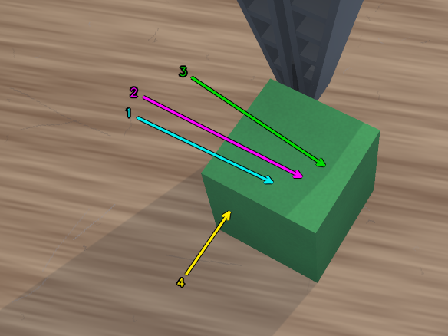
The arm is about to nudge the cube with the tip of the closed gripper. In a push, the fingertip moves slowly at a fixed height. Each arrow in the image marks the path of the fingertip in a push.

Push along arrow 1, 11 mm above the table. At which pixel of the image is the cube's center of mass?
(294, 181)

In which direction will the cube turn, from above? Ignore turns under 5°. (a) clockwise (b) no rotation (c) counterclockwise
b
